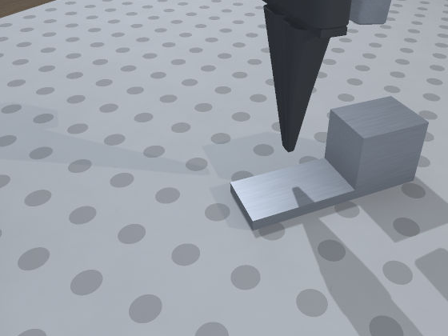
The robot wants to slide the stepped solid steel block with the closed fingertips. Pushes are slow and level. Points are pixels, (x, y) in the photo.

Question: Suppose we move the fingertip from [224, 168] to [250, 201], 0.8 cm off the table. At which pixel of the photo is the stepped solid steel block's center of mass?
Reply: [358, 153]

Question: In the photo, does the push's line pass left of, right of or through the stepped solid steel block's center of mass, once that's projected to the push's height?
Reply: Left of it

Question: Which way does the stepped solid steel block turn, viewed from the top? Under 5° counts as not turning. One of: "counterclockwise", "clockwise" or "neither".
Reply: counterclockwise
